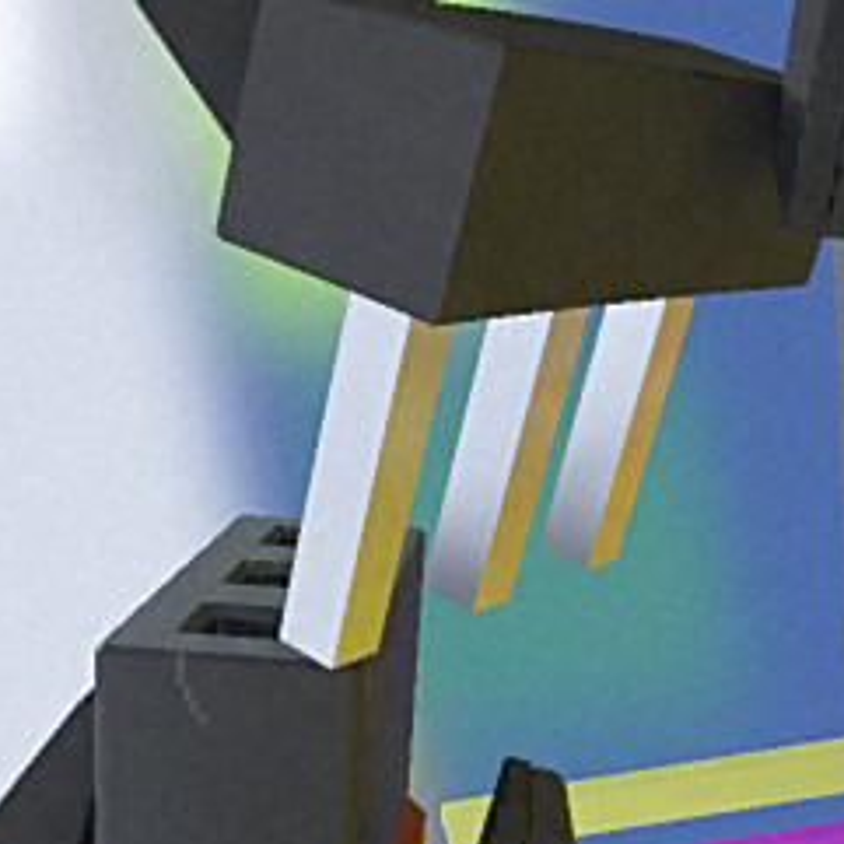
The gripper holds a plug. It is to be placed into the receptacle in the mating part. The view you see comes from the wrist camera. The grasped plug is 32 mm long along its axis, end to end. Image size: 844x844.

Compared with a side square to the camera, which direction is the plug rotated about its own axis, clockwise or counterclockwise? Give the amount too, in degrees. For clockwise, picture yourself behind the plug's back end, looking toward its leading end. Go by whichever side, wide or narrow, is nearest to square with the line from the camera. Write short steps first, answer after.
Across its leading end, its midline runs from (441, 580) to (491, 606)
Square to the camera, that would run from (435, 585) to (496, 601)
So it's rolled about 31° clockwise
=> 31 degrees clockwise
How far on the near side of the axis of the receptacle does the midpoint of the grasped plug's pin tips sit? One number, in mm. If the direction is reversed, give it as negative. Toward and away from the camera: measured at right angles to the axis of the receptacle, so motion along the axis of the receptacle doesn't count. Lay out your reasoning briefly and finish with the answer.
Leading end at (466, 593), receptacle at (287, 574)
Gap along the axis ≈ 1.6 mm
Pushed straight in, it lands at (464, 620)
Its miss has a component of 36.2 px to the near side
Scale that way ≈ 3.89 px/mm
Offset = 36.2 / 3.89 = 9.3 mm
=> 9.3
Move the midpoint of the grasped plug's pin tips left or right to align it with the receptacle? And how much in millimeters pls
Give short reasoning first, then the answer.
Leading end at (466, 593), receptacle at (287, 574)
Gap along the axis ≈ 1.6 mm
Pushed straight in, it lands at (464, 620)
Its miss has a component of 178.6 px right
Scale that way ≈ 16.68 px/mm
Offset = 178.6 / 16.68 = 10.7 mm
=> 10.7 mm left
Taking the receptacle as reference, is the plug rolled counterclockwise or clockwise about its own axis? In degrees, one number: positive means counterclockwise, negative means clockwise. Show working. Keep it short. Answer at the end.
Across its leading end, its midline runs from (441, 580) to (491, 606)
Matched to the receptacle, that would run from (435, 585) to (496, 600)
So it's rolled about 32° clockwise
=> -32
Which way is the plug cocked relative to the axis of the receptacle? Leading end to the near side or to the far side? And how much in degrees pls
12 degrees to the far side
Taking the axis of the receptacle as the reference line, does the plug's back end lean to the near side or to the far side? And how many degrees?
12 degrees to the near side
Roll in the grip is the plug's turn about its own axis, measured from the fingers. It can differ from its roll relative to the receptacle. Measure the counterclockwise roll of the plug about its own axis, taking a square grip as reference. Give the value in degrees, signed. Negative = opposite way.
-33
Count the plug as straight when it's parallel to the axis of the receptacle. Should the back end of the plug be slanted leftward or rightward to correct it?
It should be slanted leftward.
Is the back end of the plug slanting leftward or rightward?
It slants rightward.
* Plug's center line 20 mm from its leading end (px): (554, 258)
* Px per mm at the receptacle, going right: 15.9
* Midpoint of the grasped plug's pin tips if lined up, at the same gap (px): (288, 549)
